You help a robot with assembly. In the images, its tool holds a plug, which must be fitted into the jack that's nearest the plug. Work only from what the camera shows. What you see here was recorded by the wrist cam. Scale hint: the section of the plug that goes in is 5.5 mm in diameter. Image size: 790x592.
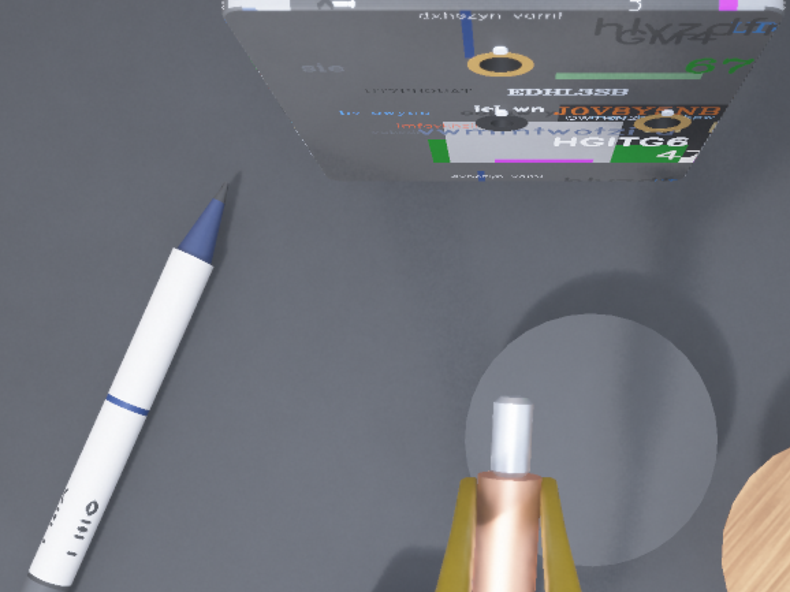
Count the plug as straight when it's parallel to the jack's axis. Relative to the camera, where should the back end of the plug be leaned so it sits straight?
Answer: Toward the camera
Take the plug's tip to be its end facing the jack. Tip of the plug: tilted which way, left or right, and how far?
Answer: 3° to the right
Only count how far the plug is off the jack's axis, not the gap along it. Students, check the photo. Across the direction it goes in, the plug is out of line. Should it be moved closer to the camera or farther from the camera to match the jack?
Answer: Farther
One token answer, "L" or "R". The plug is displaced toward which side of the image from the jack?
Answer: R
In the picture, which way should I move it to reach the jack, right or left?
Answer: left
